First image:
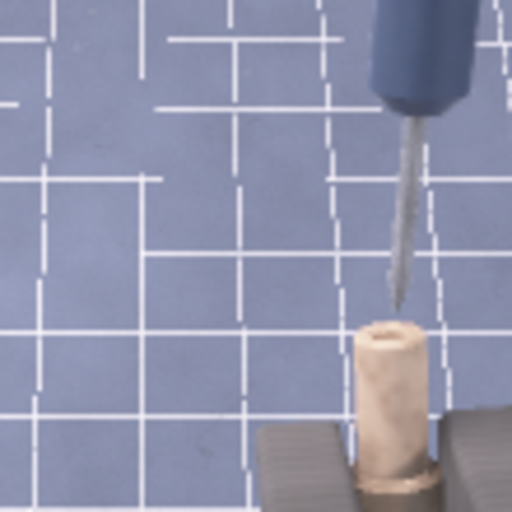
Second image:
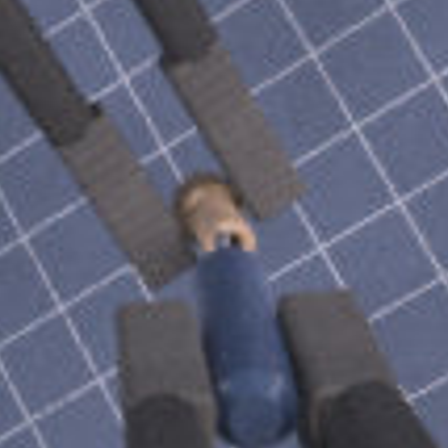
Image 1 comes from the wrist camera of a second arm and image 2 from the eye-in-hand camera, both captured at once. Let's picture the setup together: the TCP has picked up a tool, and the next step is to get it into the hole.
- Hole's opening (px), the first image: (390, 333)

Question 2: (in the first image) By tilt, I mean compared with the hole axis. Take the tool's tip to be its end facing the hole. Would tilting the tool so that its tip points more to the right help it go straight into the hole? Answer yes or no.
yes
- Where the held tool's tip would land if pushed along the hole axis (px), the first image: (397, 347)
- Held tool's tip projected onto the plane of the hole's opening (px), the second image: (214, 222)
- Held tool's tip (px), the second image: (219, 229)
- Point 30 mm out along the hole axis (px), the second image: (274, 314)
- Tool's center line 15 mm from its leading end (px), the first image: (411, 161)
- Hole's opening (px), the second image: (230, 245)
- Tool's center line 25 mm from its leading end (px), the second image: (230, 289)

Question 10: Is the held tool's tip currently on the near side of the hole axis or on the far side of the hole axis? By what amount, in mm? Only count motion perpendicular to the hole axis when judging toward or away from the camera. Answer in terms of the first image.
Near side, 4.3 mm

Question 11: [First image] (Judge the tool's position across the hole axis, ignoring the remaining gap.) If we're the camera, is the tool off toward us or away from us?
toward us
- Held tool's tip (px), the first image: (396, 312)
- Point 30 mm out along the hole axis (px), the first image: (381, 28)
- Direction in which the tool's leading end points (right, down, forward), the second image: [0.04, -0.45, 0.89]
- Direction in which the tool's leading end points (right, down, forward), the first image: [-0.04, 0.86, 0.50]
